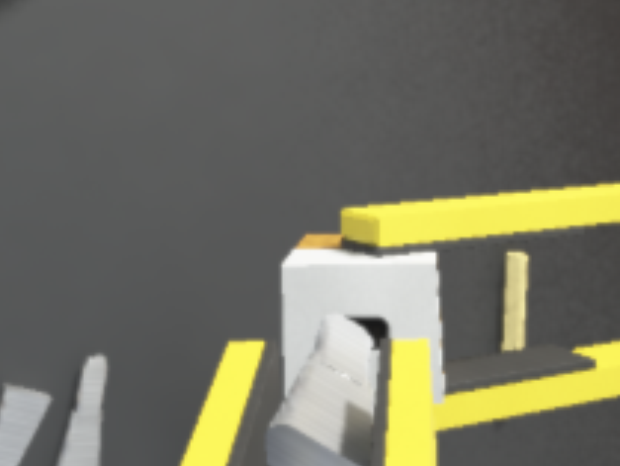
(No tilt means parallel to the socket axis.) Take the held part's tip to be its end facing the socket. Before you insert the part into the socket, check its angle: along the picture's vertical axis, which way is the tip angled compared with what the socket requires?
Up
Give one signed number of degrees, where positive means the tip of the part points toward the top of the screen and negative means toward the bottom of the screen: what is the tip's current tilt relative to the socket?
11
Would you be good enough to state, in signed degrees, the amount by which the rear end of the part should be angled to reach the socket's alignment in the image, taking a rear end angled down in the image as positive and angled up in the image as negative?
-11°
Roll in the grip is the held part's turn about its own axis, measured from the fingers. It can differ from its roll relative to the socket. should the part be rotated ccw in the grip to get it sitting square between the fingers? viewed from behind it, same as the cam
yes
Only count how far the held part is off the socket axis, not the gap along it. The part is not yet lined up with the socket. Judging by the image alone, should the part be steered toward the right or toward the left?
Toward the right
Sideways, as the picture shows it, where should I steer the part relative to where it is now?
Further right
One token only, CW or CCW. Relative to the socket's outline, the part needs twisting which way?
CCW
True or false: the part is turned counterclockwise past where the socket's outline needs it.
False
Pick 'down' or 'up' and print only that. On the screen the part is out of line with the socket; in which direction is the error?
up
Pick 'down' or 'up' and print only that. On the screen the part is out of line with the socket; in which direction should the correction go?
down
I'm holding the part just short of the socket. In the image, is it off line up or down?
up
